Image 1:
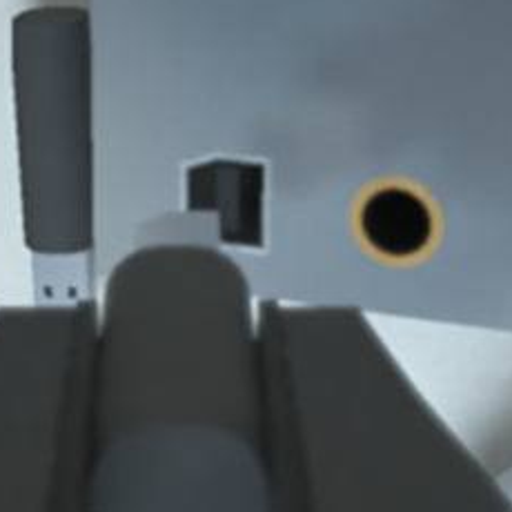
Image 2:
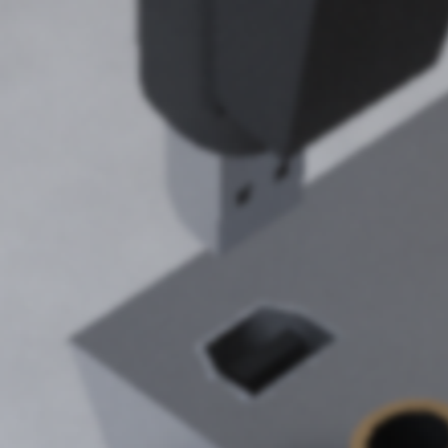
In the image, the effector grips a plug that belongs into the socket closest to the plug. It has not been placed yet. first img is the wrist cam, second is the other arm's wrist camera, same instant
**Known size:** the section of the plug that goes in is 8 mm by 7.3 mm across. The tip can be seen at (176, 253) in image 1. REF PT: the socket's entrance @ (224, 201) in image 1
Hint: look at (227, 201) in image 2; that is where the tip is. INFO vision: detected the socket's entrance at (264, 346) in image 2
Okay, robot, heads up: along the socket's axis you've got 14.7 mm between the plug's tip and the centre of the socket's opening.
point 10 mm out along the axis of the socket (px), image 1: (190, 235)
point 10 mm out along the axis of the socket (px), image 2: (238, 249)
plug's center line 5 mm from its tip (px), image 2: (229, 158)
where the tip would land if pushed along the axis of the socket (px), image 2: (267, 348)
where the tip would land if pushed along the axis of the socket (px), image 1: (227, 202)

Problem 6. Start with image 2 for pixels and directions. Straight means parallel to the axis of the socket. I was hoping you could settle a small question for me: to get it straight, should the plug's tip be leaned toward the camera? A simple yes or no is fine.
Yes

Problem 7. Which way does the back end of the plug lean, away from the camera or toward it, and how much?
Toward the camera, 17 degrees.

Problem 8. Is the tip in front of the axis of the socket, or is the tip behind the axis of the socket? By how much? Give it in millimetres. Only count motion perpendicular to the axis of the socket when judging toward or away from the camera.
0 mm

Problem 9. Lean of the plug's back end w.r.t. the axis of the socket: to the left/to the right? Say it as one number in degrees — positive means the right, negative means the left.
10
